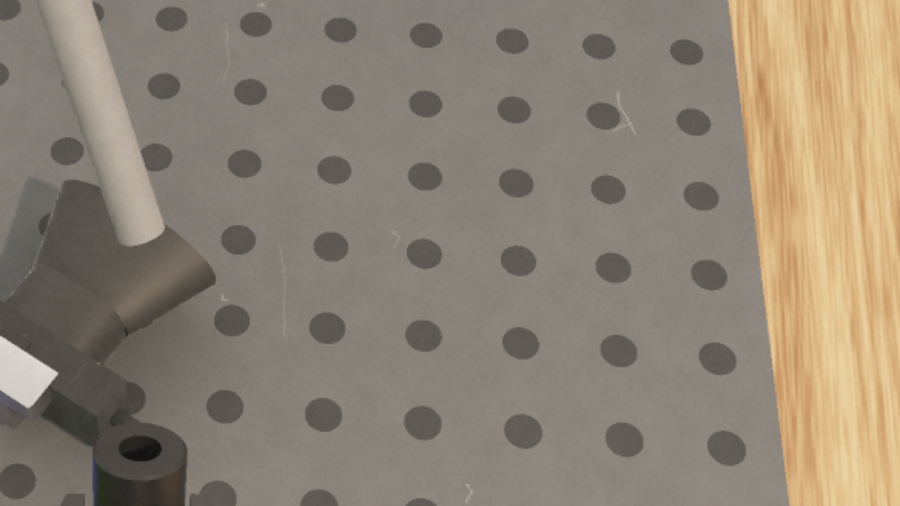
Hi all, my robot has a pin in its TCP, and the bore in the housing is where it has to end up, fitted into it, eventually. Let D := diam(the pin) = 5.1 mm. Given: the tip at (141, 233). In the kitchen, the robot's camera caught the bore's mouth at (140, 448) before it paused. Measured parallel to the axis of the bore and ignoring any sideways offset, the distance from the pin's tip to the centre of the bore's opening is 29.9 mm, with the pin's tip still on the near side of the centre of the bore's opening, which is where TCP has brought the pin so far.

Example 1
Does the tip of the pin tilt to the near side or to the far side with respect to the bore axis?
Near side

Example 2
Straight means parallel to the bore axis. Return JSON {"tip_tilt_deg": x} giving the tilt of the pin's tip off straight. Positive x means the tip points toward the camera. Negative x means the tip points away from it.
{"tip_tilt_deg": 2}

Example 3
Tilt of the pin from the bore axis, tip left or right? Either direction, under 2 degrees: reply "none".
Right

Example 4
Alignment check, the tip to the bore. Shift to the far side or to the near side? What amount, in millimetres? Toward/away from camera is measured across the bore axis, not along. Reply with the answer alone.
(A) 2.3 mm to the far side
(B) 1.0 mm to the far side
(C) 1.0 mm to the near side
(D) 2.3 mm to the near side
A

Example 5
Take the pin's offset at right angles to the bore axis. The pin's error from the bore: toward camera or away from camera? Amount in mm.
Toward camera, 2.3 mm.

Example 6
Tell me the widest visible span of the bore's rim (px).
43

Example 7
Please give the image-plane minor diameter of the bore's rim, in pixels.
26

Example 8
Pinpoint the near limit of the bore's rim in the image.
(139, 461)

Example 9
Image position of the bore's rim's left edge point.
(118, 448)

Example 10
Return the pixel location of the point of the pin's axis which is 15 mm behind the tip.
(96, 98)

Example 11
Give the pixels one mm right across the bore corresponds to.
8.2

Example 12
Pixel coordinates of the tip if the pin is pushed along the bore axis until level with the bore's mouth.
(137, 459)

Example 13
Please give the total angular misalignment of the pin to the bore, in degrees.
18
